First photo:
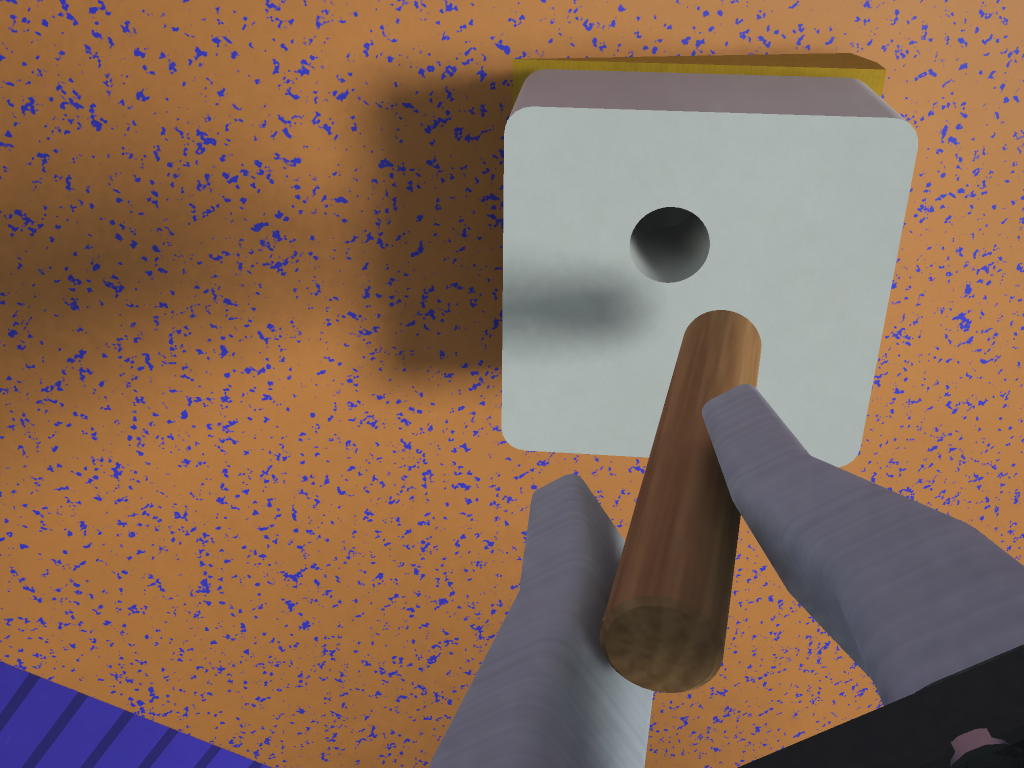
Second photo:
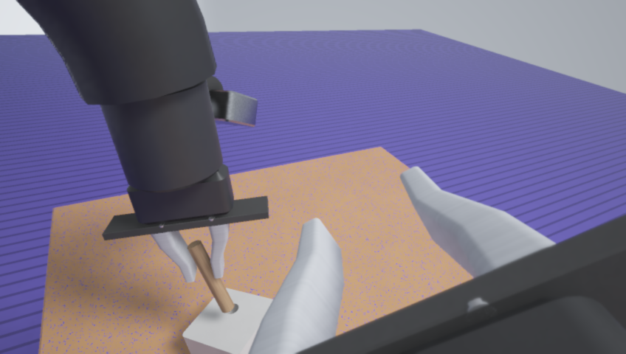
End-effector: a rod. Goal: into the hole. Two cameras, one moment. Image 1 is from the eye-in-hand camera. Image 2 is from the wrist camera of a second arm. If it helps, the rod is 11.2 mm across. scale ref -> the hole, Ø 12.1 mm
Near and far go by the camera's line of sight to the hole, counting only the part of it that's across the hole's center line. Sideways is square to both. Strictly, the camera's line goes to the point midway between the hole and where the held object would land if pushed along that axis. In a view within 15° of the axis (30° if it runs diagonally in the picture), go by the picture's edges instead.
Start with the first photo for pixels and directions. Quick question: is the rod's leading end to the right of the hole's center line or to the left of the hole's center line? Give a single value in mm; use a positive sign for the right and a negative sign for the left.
5.0
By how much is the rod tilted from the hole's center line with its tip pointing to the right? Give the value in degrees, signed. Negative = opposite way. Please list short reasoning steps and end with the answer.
Tip at [721, 343]
50 mm back along its center line: [681, 545]
If it were straight, that would be at [766, 548]
The difference has a component of 83.5 px to the left
At about 9.92 px/mm, that's 83.5 / 9.92 = 8.4 mm
Its rear end leans asin(8.4 / 50) = 10° that way, so its tip points to the right
Final answer: 10
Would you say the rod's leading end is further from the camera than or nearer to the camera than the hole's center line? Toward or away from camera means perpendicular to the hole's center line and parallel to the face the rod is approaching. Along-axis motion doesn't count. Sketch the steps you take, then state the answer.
The first photo: tip at [721, 343], hole at [669, 245]
The second photo: tip at [228, 308], hole at [232, 308]
Let g be the gap along the axis, d the offset away from the first photo's camera, and s the offset to the right in the first photo
s ≈ 5.0 mm
In the first photo it looks 15.1 mm out along the axis: 0.33 g + 0.94 d - 0.04 s = 15.1
In the second photo it looks 1.5 mm out along the axis: 0.75 g - 0.54 d - 0.38 s = 1.5
Solving: g = 13.0 mm, d = 11.7 mm
Final answer: further
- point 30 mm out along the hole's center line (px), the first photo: [680, 324]
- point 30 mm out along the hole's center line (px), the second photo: [223, 282]
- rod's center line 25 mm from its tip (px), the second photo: [215, 285]
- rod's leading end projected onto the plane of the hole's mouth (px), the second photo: [232, 319]
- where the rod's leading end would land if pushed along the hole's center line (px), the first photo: [714, 309]
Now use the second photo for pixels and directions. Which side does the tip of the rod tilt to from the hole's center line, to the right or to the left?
right
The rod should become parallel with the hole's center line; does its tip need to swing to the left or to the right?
left
